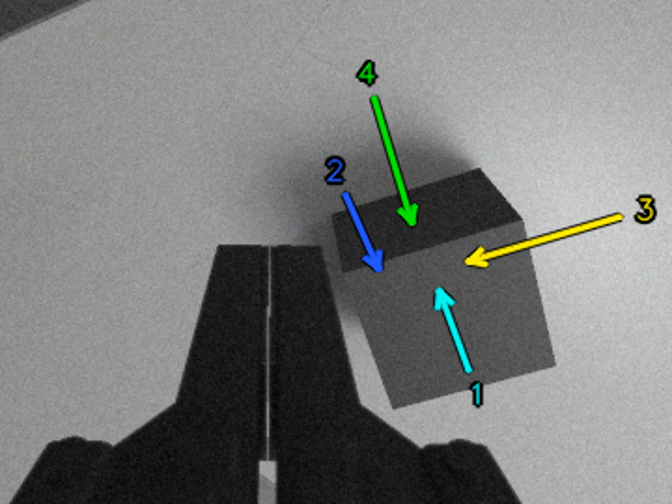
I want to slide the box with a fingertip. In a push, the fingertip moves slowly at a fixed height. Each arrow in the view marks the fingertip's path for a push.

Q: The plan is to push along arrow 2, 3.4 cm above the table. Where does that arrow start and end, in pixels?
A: From (345, 194) to (378, 268)

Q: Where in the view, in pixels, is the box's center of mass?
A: (437, 286)

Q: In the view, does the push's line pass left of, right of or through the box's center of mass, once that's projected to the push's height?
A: Left of it

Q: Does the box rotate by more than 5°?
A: Yes.
